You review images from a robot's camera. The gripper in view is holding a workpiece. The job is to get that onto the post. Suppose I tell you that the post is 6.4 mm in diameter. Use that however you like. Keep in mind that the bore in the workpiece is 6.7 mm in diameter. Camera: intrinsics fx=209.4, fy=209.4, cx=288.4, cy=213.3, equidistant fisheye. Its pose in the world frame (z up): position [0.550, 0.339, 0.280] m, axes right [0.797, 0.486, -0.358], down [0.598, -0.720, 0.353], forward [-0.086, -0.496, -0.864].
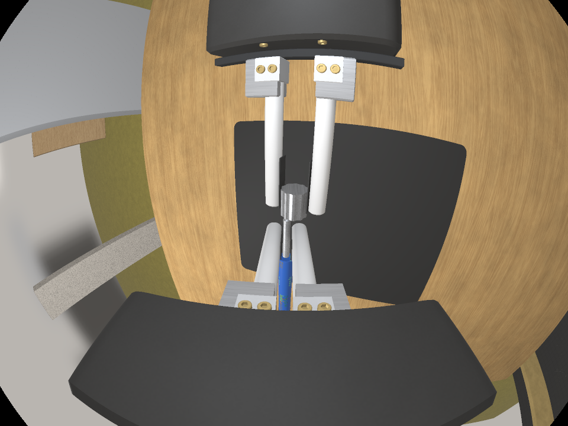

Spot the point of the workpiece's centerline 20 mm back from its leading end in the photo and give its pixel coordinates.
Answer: x=294, y=190
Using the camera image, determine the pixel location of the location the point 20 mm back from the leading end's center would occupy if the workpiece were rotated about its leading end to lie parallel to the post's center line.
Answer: x=294, y=190
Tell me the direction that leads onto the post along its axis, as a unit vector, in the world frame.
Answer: [0.45, -0.89, -0.12]
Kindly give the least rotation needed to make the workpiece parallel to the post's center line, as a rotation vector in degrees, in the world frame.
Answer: [-1, -1, 0]
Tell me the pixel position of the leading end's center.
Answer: x=293, y=213
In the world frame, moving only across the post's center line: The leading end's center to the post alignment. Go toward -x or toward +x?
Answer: -x
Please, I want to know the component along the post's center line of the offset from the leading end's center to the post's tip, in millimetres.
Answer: 4.9 mm
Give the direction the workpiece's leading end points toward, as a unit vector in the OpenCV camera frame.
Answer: [-0.03, 0.85, 0.53]
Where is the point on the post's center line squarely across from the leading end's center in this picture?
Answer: x=287, y=212
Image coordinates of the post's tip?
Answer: x=287, y=217
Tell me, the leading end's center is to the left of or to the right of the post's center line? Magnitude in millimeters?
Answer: Right, 5.2 mm
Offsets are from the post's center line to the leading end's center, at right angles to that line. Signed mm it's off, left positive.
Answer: -5.2 mm
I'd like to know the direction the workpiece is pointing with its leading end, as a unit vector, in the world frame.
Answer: [0.44, -0.89, -0.14]
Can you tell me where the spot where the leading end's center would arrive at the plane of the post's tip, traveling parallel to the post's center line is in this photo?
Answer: x=293, y=219
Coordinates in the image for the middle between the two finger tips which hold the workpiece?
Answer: x=294, y=207
